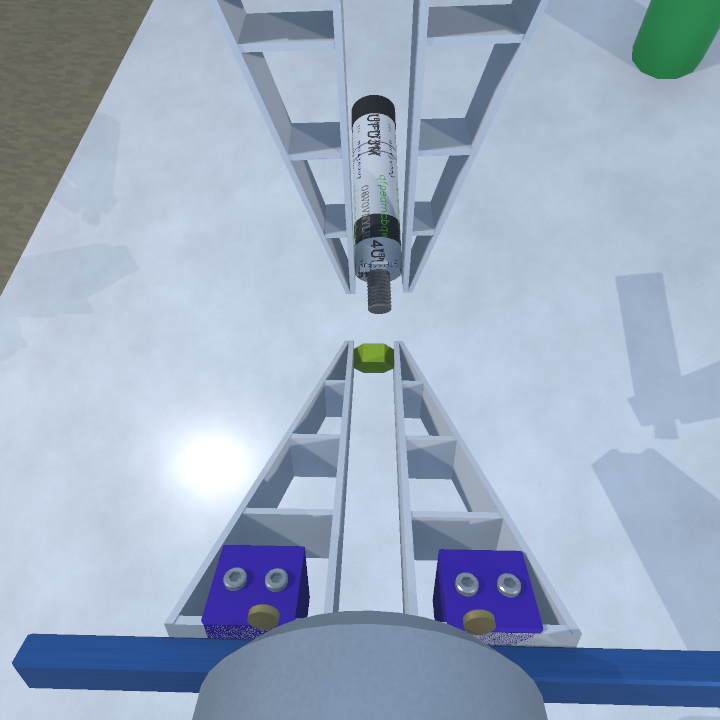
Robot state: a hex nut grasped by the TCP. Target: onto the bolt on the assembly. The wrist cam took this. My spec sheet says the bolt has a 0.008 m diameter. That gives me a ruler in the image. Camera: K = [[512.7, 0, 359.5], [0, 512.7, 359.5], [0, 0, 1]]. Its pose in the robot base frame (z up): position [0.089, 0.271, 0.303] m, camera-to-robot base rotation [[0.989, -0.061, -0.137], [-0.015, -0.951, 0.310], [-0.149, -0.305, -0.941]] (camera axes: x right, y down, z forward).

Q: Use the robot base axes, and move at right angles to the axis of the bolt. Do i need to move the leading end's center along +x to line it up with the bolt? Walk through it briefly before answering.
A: Move right ≈ 2.4 mm, along [0.99, 0.00, -0.11]
Move to the far side ≈ -15.2 mm, along [-0.11, 0.03, -0.99]
x: 2.4 × 0.99 + -15.2 × -0.11 = 4.0 mm
Answer: Yes
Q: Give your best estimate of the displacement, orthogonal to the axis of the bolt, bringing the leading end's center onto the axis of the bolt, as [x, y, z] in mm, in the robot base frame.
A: [4.1, -0.4, 14.8]
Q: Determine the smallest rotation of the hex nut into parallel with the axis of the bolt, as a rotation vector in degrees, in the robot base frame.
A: [2, 0, 2]
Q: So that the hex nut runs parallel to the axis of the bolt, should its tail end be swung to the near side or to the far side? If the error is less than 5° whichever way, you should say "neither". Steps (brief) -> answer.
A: Leading end at (373, 349)
10 mm back along its center line: (373, 376)
If it were straight, that would be at (374, 376)
The difference has a component of 0.2 px to the near side
At about 0.73 px/mm, that's 0.2 / 0.73 = 0.3 mm
Its tail end leans asin(0.3 / 10) = 2° that way, so its leading end points to the far side
Answer: neither
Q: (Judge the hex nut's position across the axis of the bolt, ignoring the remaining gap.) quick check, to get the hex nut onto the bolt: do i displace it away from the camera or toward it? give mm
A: toward the camera, 15.2 mm
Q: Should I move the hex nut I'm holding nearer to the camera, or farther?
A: I should move it nearer.
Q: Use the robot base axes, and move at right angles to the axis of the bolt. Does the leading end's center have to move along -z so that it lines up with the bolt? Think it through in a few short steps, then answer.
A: Move right ≈ 2.4 mm, along [0.99, 0.00, -0.11]
Move to the far side ≈ -15.2 mm, along [-0.11, 0.03, -0.99]
z: 2.4 × -0.11 + -15.2 × -0.99 = 14.8 mm
Answer: No
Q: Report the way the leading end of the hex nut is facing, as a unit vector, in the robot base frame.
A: [0.03, 1.00, 0.00]
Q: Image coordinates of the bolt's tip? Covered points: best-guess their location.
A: (379, 309)
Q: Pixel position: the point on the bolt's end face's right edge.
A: (391, 309)
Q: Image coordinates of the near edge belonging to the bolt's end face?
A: (379, 305)
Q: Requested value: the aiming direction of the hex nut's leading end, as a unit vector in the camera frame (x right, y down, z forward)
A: [0.02, -0.95, 0.30]
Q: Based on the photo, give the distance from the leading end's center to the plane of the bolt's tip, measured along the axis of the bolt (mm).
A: 8.6 mm
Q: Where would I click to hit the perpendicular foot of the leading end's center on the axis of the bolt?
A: (380, 334)
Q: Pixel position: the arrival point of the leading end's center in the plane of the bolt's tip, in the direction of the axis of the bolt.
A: (373, 326)
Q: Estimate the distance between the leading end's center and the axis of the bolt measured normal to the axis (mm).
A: 15.4 mm
